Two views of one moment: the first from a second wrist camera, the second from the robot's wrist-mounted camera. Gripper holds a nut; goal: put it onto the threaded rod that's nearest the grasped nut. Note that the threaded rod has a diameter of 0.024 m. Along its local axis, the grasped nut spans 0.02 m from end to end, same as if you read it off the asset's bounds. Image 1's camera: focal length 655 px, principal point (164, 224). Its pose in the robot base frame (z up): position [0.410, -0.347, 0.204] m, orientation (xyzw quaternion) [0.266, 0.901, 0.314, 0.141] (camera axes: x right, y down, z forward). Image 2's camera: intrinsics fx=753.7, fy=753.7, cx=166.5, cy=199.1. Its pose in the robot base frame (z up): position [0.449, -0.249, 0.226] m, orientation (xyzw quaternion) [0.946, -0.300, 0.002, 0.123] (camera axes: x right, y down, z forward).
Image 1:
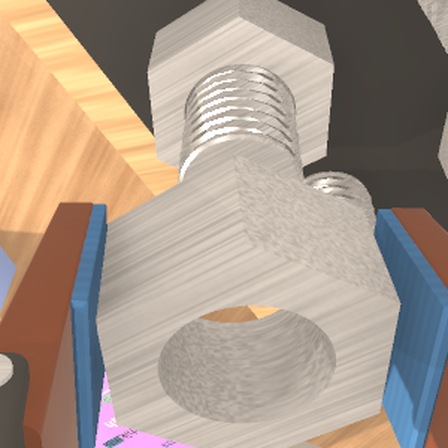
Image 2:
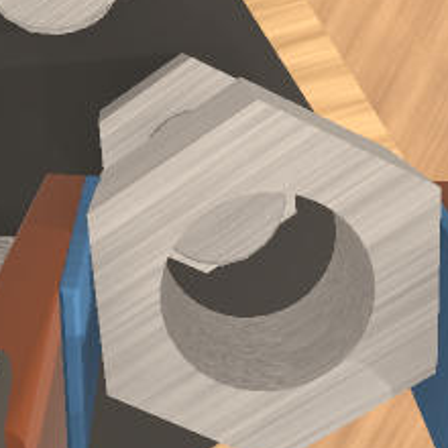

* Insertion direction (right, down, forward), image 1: [0.09, -0.64, 0.76]
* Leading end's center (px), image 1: (234, 270)
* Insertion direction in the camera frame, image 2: [-0.08, -0.23, 0.97]
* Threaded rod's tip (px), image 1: (239, 188)
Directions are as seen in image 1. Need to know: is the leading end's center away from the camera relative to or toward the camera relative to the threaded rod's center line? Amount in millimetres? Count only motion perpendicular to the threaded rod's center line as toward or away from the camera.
Toward, 0.1 mm
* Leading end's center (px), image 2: (248, 237)
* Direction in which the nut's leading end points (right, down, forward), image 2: [0.00, -0.27, 0.96]
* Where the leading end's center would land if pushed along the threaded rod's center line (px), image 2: (224, 200)
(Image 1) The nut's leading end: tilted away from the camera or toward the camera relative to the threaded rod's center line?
Away
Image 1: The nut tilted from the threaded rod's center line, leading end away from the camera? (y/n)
Yes
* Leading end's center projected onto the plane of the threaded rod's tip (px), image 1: (235, 188)
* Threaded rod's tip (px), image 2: (219, 199)
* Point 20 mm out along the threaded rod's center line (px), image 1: (240, 261)
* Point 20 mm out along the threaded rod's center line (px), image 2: (239, 232)
